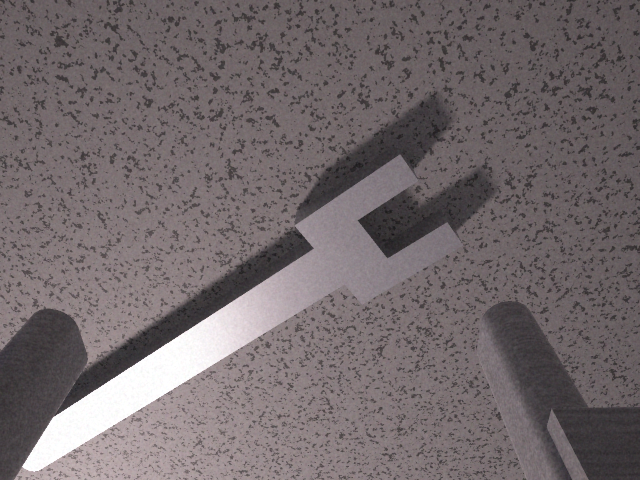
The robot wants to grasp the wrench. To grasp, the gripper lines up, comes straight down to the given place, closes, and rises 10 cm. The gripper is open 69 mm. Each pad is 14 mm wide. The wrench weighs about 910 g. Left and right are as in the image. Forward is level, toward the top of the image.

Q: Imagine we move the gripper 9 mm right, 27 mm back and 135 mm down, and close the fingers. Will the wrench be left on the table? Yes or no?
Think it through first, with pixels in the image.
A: Open fingertips: (251, 189) and (406, 186)
Their height above the table: 8 mm
Way in: a finger hits the wrench at (418, 180).
Answer: Yes

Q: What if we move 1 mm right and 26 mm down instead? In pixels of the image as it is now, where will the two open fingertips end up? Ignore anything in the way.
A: (140, 261) and (448, 256)

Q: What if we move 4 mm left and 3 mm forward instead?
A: (63, 321) and (457, 315)

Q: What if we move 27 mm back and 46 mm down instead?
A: (177, 306) and (419, 302)
